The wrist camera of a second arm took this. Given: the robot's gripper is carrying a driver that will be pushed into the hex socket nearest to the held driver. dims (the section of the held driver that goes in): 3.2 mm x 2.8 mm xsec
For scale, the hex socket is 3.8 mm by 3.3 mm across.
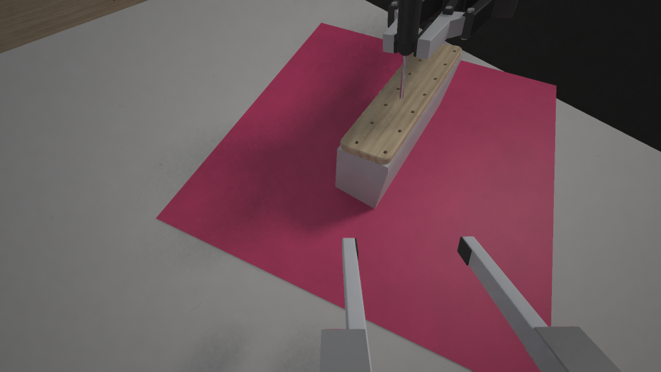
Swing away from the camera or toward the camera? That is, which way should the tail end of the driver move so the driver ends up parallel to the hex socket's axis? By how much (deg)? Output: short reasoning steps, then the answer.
Tip at (401, 98)
50 mm back along its center line: (407, 34)
If it were straight, that would be at (405, 35)
The difference has a component of 0.5 px away from the camera
At about 0.72 px/mm, that's 0.5 / 0.72 = 0.7 mm
Its tail end leans asin(0.7 / 50) = 1° that way, so its tip points toward the camera
Answer: Toward, 1 deg
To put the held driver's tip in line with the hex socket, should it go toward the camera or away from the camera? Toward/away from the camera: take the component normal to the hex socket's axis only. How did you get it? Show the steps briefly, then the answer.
Tip at (401, 98), hex socket at (399, 130)
Gap along the axis ≈ 39.0 mm
Pushed straight in, it lands at (399, 133)
Its miss has a component of 2.4 px toward the camera
Scale that way ≈ 0.73 px/mm
Offset = 2.4 / 0.73 = 3.3 mm
Answer: Away
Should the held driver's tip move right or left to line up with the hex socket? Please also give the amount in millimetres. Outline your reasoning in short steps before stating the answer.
Tip at (401, 98), hex socket at (399, 130)
Gap along the axis ≈ 39.0 mm
Pushed straight in, it lands at (399, 133)
Its miss has a component of 0.2 px left
Scale that way ≈ 1.08 px/mm
Offset = 0.2 / 1.08 = 0.2 mm
Answer: Right, 0.2 mm
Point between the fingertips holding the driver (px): (405, 46)
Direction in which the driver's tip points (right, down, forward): [0.12, 0.59, 0.79]
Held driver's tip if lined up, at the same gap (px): (401, 95)
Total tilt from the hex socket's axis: 2 deg
